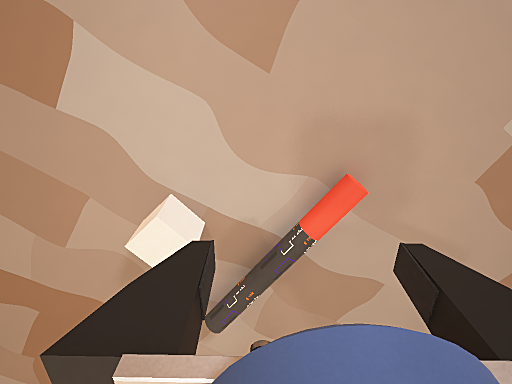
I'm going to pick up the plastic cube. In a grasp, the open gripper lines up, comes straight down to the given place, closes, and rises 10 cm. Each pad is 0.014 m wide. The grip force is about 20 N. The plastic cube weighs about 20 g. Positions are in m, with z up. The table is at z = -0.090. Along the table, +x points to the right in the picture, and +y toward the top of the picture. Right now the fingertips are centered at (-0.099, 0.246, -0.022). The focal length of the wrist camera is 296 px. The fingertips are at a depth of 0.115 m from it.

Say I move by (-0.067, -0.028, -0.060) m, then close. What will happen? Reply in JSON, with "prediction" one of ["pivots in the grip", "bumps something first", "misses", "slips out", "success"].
{"prediction": "success"}

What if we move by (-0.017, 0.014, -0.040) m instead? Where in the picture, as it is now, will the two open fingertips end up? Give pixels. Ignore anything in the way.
(190, 181) and (332, 182)

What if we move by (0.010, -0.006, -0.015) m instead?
(243, 244) and (402, 246)

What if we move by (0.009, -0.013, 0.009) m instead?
(236, 296) and (423, 299)

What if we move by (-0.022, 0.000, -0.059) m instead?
(191, 191) and (314, 192)
